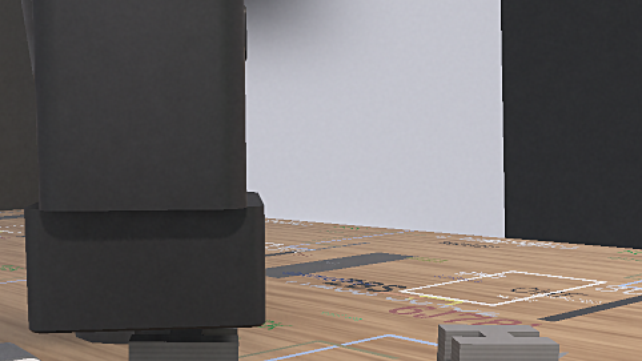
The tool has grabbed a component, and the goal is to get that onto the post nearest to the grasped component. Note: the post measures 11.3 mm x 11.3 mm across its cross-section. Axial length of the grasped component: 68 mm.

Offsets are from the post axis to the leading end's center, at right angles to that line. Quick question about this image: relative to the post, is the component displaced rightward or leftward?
It's displaced leftward.
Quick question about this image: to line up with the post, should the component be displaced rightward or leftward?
It should be displaced rightward.
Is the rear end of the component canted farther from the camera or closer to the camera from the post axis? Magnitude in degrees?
0°
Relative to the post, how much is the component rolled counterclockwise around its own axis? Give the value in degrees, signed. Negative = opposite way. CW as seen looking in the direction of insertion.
0
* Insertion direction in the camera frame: [-0.04, 0.99, 0.10]
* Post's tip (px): (185, 331)
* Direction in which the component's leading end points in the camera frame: [0.00, 0.99, 0.11]
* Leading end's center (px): (155, 310)
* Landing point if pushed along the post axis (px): (155, 331)
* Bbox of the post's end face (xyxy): [129, 321, 238, 342]
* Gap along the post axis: 2 mm
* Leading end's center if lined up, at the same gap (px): (186, 310)
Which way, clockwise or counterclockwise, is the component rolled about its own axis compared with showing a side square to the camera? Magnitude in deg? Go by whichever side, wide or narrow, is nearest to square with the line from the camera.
4° clockwise
